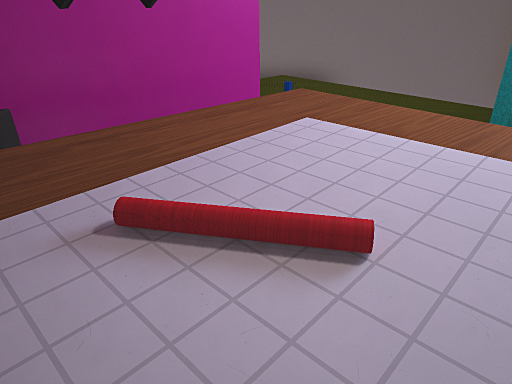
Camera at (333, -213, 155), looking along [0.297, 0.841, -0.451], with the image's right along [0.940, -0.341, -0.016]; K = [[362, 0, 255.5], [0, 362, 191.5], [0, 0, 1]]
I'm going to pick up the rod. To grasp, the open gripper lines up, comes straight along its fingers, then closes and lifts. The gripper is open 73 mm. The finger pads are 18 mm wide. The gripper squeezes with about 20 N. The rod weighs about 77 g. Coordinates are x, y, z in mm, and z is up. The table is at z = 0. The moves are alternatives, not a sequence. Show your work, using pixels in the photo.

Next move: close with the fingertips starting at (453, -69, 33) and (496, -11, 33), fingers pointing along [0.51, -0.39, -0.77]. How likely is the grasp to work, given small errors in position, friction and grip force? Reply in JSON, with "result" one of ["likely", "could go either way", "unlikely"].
Open fingertips: (367, 241) and (370, 188)
Their height above the table: 33 mm
Way in: clear.
Between the pads: nothing. They close 5 mm short of it.
Answer: {"result": "unlikely"}

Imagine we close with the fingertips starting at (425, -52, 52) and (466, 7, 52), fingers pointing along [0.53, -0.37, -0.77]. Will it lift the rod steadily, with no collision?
Open fingertips: (312, 209) and (324, 162)
Their height above the table: 52 mm
Way in: clear.
Between the pads: nothing. They close 29 mm short of it.
Answer: No
